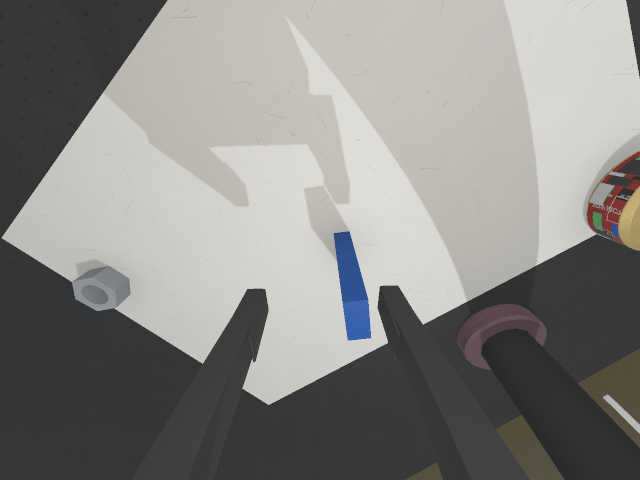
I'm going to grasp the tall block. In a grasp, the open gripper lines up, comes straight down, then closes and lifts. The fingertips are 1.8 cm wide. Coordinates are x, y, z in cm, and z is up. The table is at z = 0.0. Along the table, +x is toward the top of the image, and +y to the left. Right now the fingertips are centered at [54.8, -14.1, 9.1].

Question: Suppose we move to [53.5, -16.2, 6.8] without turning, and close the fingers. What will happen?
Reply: It's held firmly, and lifts cleanly.

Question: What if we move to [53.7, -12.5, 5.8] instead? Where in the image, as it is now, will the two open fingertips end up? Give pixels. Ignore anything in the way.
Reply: [255, 281] and [346, 279]

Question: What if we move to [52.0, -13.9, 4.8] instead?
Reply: [277, 290] and [361, 288]

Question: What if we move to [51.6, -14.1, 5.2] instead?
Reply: [279, 297] and [363, 295]

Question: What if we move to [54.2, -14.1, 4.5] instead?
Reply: [278, 266] and [365, 264]
